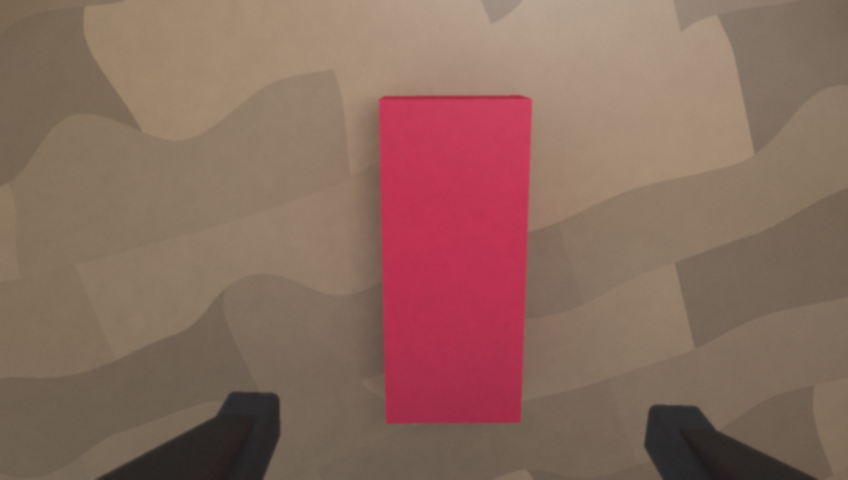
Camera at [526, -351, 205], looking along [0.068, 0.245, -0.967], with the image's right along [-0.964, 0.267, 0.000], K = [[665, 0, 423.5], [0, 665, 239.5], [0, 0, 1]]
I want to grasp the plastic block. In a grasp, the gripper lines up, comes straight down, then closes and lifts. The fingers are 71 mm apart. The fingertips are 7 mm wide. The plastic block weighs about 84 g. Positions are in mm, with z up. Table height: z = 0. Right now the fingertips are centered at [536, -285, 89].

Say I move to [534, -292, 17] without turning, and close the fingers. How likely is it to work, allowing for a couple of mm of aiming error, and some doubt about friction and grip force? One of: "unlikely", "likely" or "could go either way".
likely
